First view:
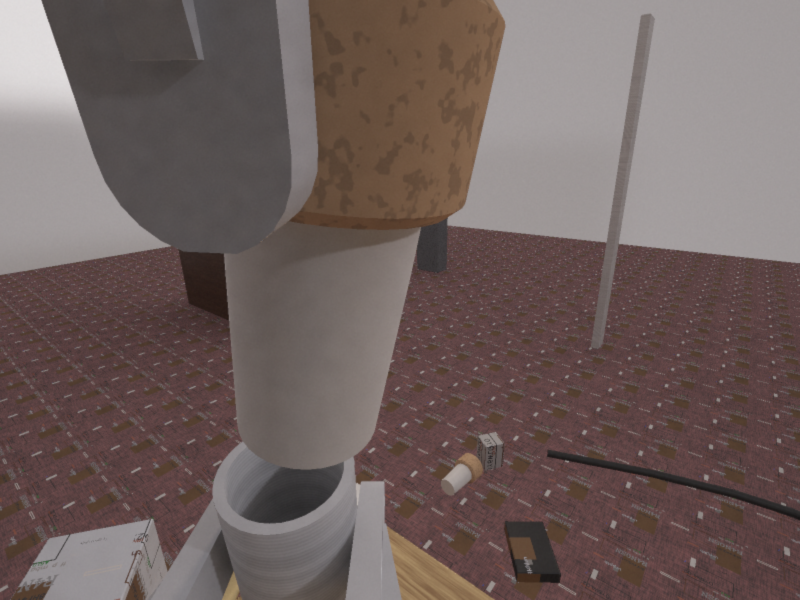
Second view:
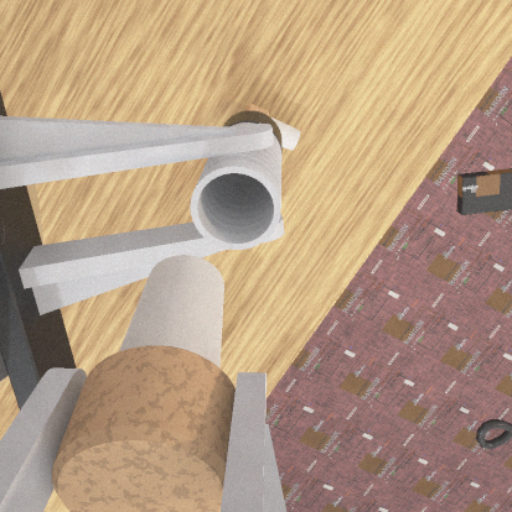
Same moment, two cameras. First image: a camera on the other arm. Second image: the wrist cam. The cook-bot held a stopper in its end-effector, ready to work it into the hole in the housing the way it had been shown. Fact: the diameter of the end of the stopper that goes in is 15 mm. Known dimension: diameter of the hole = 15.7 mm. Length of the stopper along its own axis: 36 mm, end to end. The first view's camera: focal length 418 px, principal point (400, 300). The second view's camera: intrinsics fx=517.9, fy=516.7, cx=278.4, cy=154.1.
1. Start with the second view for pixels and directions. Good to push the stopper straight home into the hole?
No. Swing the stopper's back end 4° left and 8° to the near side, pivoting on its tip. Shift the stopper 5.1 mm right and 9.0 mm to the near side. Then slide it straight in.
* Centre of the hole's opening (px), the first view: (285, 470)
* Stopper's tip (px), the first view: (309, 415)
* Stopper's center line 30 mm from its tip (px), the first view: (336, 82)
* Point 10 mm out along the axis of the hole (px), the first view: (276, 413)
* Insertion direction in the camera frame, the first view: [0.00, 0.90, 0.44]
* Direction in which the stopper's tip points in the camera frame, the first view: [-0.16, 0.89, 0.43]
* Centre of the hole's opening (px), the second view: (235, 209)
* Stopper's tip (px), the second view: (186, 285)
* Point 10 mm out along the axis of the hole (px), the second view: (230, 231)
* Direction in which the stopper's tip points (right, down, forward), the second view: [-0.01, -0.45, 0.89]
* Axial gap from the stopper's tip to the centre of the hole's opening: 17.0 mm
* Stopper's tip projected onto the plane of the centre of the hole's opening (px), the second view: (200, 241)
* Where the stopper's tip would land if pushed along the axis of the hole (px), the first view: (323, 526)
